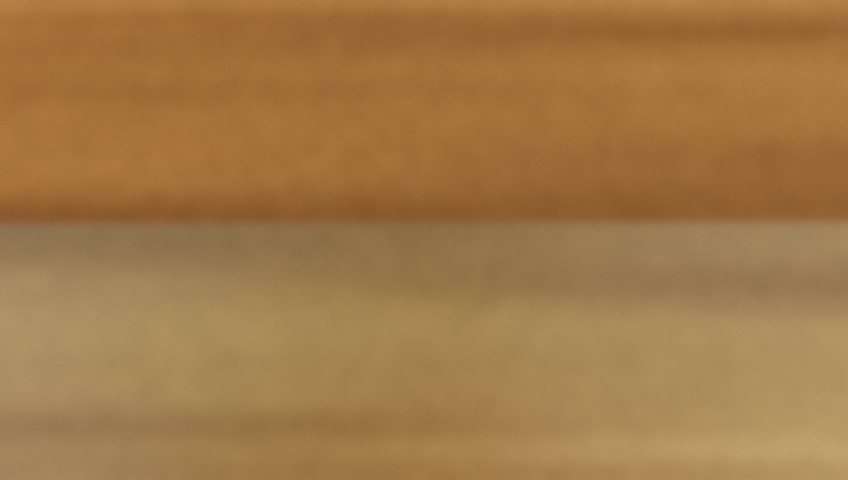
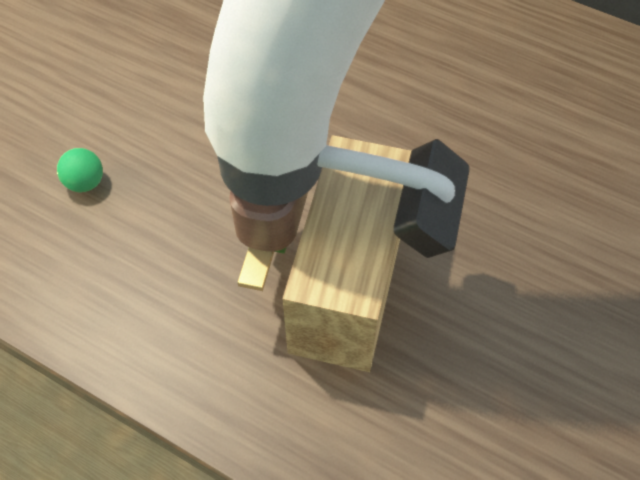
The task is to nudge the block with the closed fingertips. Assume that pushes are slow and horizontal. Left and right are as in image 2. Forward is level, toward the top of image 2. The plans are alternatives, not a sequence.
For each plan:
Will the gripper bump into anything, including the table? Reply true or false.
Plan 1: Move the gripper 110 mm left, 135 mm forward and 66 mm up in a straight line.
false
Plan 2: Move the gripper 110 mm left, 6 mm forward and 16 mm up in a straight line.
false
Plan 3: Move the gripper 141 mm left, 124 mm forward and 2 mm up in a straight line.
false
